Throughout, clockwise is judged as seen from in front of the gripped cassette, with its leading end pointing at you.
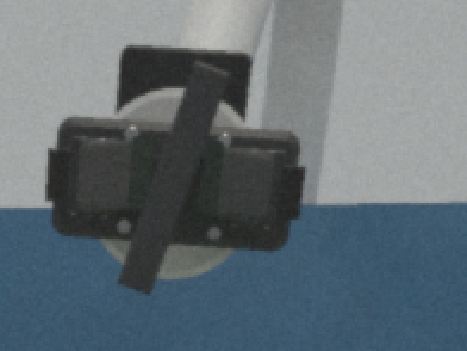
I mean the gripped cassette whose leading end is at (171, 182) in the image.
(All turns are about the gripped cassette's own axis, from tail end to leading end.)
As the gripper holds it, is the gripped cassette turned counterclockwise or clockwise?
Clockwise

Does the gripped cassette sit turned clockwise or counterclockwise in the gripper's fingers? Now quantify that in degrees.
Clockwise, 15.1°
